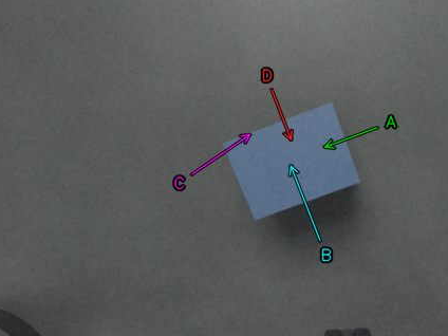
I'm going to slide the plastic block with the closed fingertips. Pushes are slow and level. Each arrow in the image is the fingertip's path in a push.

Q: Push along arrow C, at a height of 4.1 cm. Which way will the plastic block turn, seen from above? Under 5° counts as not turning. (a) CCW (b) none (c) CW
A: c

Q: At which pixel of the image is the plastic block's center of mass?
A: (296, 158)

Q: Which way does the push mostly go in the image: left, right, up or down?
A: right
